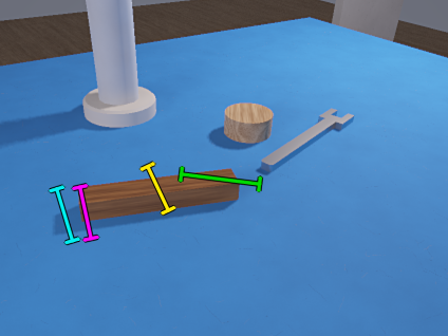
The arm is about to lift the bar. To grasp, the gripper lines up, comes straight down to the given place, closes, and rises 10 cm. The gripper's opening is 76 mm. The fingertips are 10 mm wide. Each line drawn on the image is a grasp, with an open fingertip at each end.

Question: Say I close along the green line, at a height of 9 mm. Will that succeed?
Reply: No
